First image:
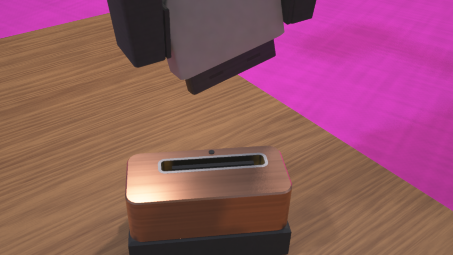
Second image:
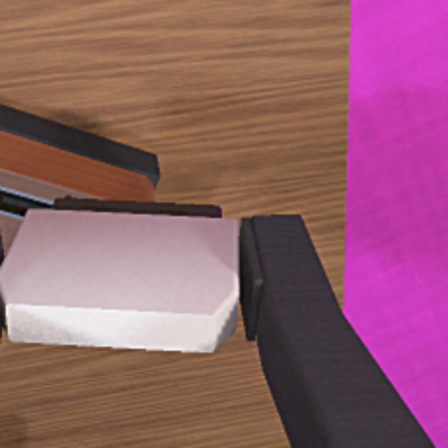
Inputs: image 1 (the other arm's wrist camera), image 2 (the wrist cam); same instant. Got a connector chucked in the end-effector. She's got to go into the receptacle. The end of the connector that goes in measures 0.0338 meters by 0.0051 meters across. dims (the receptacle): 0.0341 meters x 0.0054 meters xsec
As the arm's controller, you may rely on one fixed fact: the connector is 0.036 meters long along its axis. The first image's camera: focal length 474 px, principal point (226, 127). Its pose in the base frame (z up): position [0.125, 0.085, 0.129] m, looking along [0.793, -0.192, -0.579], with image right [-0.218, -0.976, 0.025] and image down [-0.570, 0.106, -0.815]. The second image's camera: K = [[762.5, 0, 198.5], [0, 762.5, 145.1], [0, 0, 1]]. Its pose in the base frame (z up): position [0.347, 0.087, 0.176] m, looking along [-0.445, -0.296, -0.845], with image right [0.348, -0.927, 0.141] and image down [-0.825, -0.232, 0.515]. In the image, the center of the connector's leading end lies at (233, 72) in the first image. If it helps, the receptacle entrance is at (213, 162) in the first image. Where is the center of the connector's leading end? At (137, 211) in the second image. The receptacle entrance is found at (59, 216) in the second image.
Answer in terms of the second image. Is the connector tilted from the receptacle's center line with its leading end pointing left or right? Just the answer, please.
right
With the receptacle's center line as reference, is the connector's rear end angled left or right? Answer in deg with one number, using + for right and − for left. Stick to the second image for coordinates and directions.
-11.0
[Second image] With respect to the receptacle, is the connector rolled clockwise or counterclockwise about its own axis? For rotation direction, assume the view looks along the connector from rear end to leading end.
counterclockwise
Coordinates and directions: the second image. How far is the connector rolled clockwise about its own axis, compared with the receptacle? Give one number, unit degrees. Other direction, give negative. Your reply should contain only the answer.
-23.5
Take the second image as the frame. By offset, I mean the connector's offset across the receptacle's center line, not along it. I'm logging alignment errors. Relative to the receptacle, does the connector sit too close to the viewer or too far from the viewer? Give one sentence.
It sits too close to the viewer.
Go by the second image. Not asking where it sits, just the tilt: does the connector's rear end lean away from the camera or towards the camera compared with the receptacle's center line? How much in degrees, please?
towards, 4.8°
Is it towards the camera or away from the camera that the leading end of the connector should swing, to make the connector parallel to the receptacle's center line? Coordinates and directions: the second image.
towards
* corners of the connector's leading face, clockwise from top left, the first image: (186, 90), (268, 51), (277, 55), (193, 96)
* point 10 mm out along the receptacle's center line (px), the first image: (213, 138)
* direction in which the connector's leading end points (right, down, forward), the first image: [0.18, 0.78, 0.59]
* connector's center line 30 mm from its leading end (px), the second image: (116, 305)
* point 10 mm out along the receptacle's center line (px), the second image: (59, 243)
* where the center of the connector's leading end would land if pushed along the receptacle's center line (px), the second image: (130, 155)
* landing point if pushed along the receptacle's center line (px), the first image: (231, 124)
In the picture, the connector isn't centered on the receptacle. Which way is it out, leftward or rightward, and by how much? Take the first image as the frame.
Rightward, 5.8 mm
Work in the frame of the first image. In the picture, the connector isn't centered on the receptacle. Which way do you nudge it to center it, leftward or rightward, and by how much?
Leftward, 5.8 mm
